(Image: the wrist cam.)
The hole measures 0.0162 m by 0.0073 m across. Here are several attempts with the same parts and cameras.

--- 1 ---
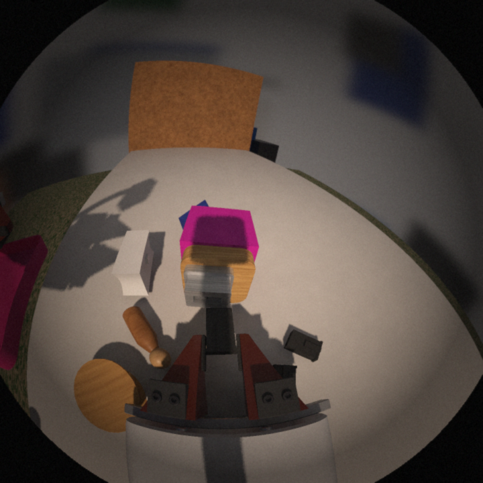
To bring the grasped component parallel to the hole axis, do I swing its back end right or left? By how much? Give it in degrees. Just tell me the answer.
left, 2.3 degrees
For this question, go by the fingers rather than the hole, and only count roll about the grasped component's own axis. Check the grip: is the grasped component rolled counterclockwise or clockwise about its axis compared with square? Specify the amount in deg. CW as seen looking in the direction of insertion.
clockwise, 6.8 degrees
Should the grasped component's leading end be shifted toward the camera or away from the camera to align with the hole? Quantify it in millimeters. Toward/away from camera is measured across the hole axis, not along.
toward, 10 mm
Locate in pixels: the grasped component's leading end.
(218, 310)
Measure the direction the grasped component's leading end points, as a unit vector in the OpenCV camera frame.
[-0.12, -0.63, 0.77]

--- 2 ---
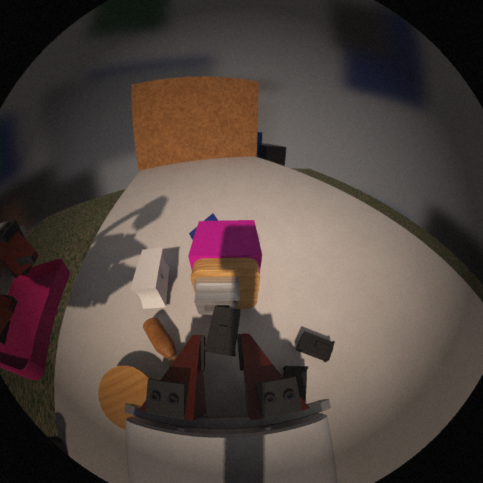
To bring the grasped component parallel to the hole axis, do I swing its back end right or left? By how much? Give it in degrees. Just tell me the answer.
right, 9.3 degrees
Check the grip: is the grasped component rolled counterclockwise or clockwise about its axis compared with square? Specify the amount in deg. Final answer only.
counterclockwise, 0.7 degrees
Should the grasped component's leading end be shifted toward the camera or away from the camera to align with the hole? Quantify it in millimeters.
away, 1 mm
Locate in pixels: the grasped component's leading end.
(227, 309)
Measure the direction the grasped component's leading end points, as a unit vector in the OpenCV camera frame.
[0.13, -0.66, 0.74]

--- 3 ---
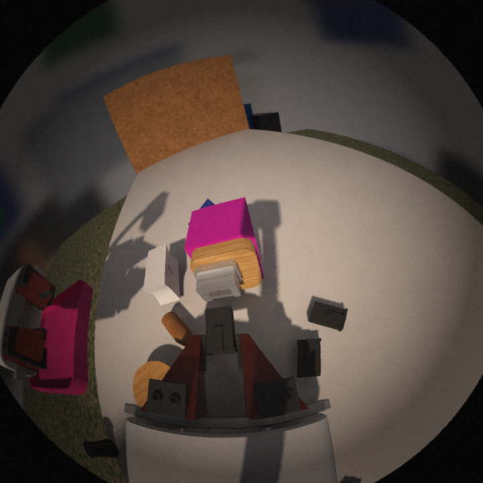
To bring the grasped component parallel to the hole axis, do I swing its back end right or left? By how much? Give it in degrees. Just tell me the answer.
left, 0.3 degrees
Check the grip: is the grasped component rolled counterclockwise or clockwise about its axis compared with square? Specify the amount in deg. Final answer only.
counterclockwise, 14.0 degrees
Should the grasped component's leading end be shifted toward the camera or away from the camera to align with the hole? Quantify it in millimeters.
0 mm
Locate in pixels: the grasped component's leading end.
(219, 309)
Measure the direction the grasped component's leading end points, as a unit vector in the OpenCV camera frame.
[-0.11, -0.68, 0.72]

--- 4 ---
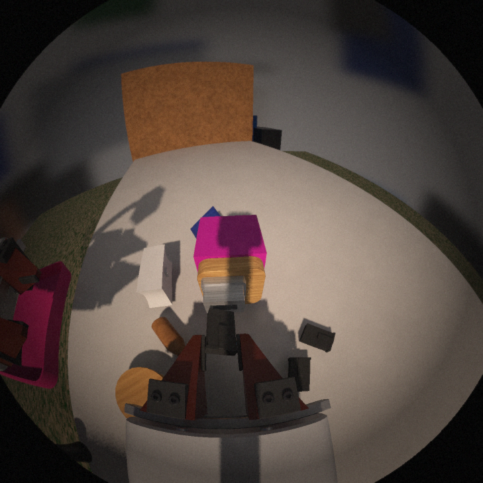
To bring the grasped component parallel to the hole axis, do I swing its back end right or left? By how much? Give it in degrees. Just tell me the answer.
right, 0.4 degrees
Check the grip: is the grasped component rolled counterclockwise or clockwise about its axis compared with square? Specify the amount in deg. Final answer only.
clockwise, 19.3 degrees
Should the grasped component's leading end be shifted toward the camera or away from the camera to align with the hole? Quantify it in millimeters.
away, 1 mm
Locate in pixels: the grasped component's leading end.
(220, 312)
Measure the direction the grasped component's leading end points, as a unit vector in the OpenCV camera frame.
[-0.09, -0.49, 0.87]

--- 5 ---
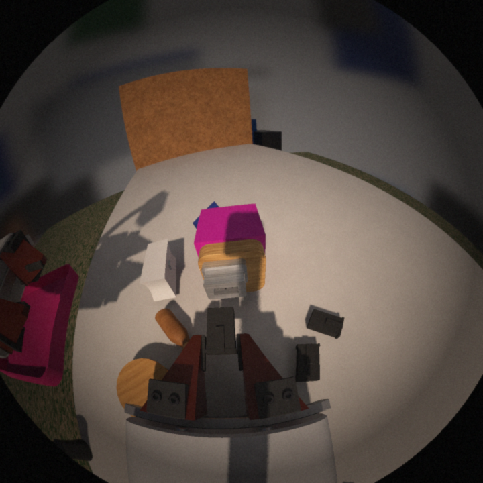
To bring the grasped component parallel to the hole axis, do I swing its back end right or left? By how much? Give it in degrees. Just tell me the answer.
right, 0.9 degrees
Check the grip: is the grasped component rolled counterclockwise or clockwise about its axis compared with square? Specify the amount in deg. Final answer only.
counterclockwise, 6.3 degrees
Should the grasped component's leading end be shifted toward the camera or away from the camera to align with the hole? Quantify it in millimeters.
toward, 3 mm
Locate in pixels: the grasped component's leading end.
(221, 309)
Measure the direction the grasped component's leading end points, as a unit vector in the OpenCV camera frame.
[-0.06, -0.68, 0.73]

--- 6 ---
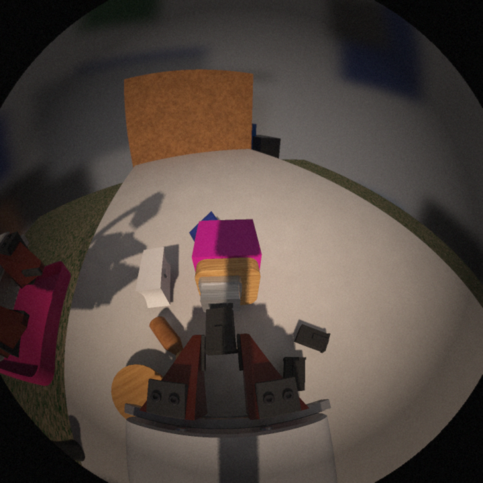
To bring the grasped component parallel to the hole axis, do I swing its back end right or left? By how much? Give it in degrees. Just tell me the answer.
left, 0.7 degrees
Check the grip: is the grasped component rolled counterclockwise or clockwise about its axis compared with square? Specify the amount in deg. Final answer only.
counterclockwise, 11.8 degrees
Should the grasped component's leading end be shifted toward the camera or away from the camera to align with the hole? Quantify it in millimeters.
away, 7 mm
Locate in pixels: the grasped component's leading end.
(219, 310)
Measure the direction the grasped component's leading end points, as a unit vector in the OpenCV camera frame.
[-0.09, -0.65, 0.76]

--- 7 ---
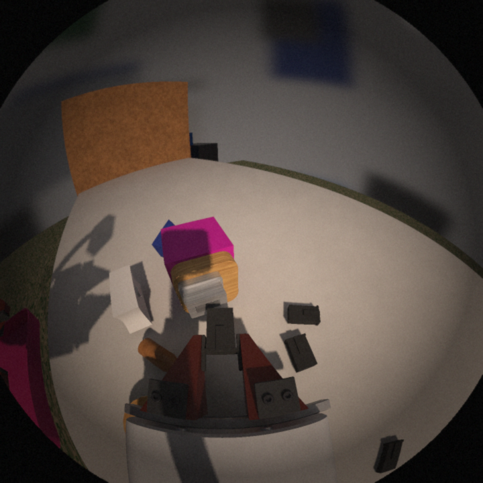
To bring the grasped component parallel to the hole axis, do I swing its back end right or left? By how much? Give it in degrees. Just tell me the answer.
right, 20.4 degrees
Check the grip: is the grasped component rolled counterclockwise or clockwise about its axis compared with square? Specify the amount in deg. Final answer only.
0.0 degrees
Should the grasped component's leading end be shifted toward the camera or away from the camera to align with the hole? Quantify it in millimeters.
toward, 1 mm
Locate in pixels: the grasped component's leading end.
(220, 310)
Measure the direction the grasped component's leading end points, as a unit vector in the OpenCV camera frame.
[-0.08, -0.62, 0.78]
